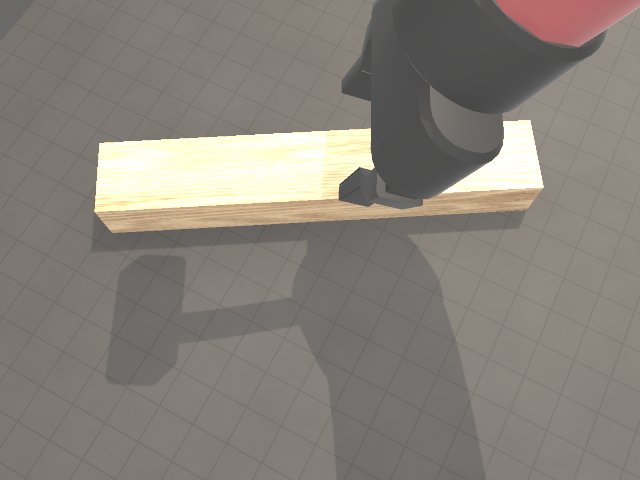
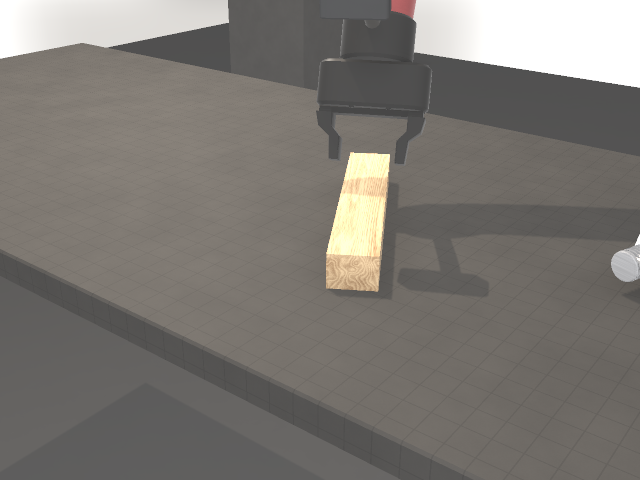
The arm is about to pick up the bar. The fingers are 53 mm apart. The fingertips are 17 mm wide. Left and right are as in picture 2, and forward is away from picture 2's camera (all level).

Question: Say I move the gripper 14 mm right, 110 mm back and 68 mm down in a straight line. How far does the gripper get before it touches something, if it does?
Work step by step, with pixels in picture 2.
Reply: Path of the gripper's tip: [366, 162] to [387, 283]
Height above the table: 58 mm to -10 mm
After 45 mm, a finger hits the bar at [339, 198].
Answer: About 45 mm
